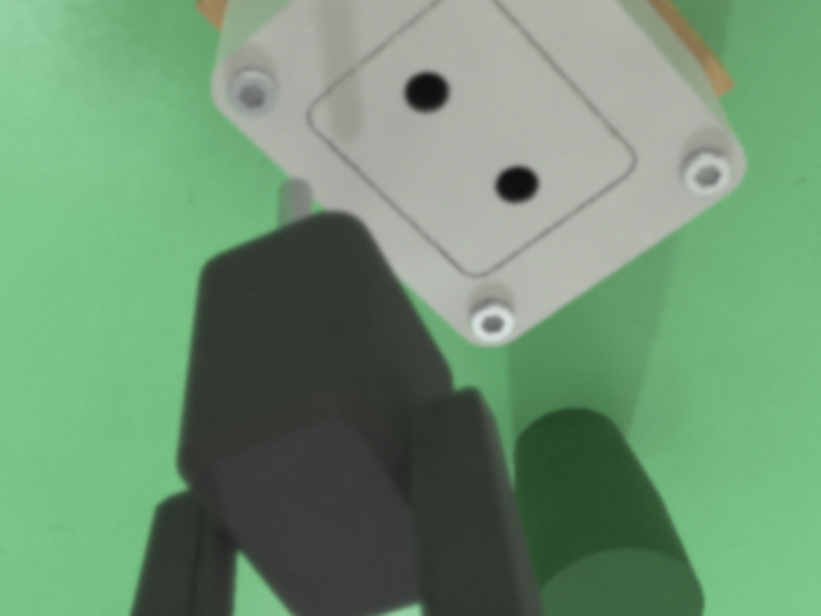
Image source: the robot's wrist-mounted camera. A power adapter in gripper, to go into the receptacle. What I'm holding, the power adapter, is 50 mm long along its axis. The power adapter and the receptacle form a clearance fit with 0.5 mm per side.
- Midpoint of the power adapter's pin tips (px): (328, 244)
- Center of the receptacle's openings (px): (472, 139)
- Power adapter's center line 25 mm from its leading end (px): (329, 369)
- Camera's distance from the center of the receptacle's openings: 18.1 cm
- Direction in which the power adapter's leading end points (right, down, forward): [0.00, -0.60, 0.80]
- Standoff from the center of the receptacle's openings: 11.7 mm
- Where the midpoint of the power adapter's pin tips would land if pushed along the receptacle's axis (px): (330, 198)
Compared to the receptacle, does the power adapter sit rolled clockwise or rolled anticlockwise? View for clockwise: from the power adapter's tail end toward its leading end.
Clockwise
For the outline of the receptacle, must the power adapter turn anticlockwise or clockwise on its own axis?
Anticlockwise
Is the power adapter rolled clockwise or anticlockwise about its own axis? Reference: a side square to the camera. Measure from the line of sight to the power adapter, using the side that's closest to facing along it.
Anticlockwise
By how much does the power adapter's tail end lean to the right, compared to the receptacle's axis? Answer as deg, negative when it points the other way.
+1
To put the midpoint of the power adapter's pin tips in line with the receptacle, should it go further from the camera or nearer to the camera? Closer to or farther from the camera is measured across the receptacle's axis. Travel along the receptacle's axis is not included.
Nearer
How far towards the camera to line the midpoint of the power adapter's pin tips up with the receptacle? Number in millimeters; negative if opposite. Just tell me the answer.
+7.9
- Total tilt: 3 degrees
